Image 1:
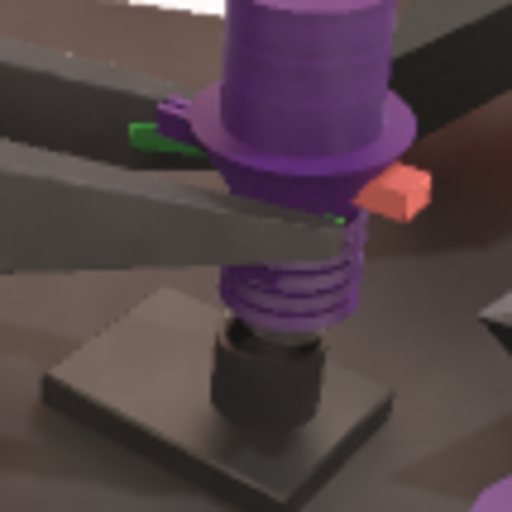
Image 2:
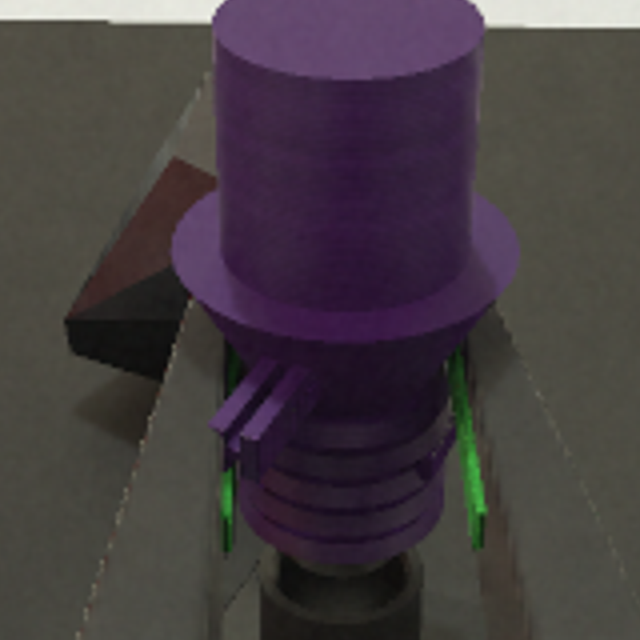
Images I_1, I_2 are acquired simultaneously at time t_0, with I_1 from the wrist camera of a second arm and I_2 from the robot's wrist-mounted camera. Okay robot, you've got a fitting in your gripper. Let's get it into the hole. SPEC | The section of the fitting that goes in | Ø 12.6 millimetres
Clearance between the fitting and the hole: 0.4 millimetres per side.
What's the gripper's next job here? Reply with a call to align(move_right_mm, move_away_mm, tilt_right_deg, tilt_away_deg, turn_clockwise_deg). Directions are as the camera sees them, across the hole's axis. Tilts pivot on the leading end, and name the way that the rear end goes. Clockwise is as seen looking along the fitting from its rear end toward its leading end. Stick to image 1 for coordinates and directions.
align(-2.0, 0.1, 2, 0, 0)
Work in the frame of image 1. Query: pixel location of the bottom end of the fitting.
(286, 321)
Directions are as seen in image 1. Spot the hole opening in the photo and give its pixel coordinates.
(272, 332)
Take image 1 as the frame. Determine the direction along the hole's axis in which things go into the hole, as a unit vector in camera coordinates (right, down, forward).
[-0.02, 0.86, 0.52]
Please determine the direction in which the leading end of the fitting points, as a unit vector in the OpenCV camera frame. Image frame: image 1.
[0.02, 0.86, 0.51]
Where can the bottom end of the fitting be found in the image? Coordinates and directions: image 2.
(340, 537)
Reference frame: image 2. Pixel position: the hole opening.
(341, 567)
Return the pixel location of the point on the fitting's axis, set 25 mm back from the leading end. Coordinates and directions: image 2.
(343, 340)
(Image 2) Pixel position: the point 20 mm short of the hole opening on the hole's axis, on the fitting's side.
(342, 409)
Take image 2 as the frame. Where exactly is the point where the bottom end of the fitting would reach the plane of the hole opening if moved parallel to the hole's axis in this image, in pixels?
(340, 555)
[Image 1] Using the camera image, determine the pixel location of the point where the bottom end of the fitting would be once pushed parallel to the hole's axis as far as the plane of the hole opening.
(284, 334)
